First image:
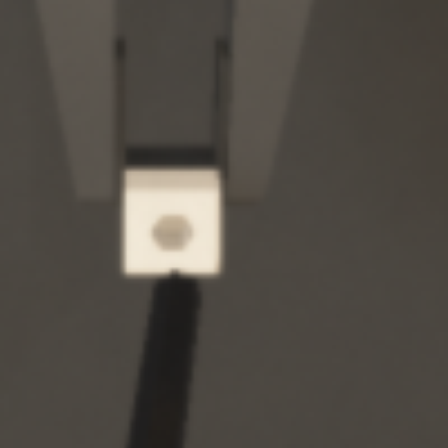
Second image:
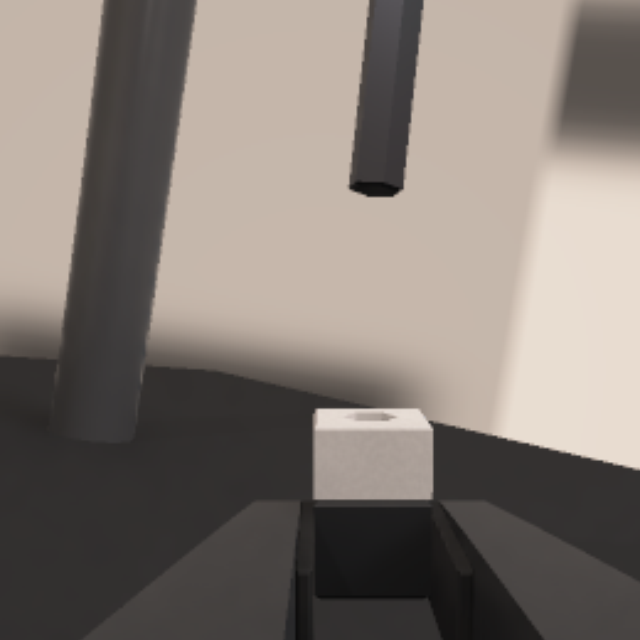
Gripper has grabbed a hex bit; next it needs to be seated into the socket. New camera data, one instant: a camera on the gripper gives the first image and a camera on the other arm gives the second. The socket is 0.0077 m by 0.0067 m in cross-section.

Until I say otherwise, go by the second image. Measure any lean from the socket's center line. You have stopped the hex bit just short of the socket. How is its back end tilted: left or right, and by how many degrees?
Right, 6°
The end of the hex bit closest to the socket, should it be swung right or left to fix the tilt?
It should be swung right.
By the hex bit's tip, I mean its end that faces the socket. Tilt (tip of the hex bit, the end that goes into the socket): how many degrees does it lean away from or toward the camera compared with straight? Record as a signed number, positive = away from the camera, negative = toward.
-8°
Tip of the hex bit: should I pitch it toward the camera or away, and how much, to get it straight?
Away, 8°
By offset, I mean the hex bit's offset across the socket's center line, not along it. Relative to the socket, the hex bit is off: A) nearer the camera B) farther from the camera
A
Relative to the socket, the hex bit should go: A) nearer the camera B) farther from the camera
B
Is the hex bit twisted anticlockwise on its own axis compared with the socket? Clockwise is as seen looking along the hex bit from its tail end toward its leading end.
No
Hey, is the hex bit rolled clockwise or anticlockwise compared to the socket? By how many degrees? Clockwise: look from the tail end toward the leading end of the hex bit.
Clockwise, 18°
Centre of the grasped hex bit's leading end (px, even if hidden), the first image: (178, 287)
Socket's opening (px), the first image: (172, 233)
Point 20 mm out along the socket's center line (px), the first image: (176, 283)
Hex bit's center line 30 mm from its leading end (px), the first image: (160, 411)
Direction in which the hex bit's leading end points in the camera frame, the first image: [0.11, -0.55, 0.83]
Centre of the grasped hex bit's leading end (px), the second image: (375, 191)
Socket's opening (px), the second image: (370, 416)
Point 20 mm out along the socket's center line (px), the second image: (371, 272)
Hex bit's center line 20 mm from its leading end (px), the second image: (391, 40)
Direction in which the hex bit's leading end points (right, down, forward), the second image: [-0.11, 0.99, -0.02]
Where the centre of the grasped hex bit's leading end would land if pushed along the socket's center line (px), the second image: (373, 422)
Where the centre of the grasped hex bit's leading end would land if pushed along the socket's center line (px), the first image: (172, 209)
